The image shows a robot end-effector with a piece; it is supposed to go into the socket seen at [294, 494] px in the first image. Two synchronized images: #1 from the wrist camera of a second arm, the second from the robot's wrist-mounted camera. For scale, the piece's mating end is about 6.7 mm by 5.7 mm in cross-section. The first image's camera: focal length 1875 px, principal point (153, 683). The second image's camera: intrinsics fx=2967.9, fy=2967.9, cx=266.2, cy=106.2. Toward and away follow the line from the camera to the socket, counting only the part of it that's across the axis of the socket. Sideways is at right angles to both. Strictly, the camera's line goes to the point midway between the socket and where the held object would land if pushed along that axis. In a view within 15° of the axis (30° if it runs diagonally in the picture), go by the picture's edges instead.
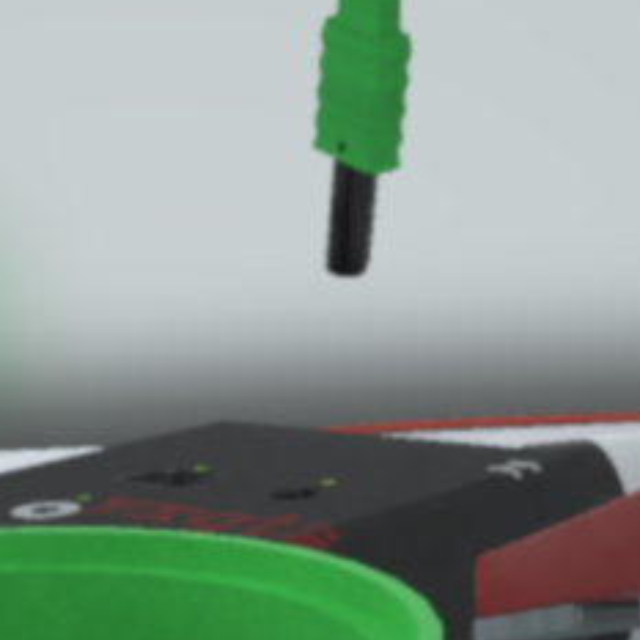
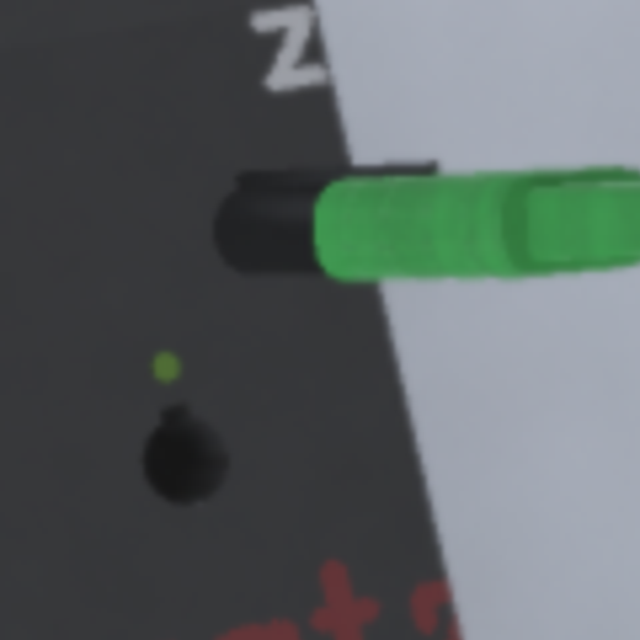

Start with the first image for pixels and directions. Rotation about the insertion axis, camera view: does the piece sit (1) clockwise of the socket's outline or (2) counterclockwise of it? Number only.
1
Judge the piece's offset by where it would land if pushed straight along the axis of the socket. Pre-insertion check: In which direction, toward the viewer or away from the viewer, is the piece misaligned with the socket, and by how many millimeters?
Away from the viewer, 10 mm
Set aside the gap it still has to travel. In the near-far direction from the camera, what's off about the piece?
It's too far from the camera.
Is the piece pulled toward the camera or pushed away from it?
pushed
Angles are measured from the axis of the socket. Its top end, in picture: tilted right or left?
right
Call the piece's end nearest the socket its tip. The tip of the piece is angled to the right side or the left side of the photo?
It is angled to the left side.
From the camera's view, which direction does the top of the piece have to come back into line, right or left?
Left
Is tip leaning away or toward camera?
away
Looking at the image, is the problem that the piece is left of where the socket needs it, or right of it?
It's right of it.
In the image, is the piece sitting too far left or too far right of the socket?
Right
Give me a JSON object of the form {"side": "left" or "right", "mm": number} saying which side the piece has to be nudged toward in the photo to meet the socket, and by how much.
{"side": "left", "mm": 8}
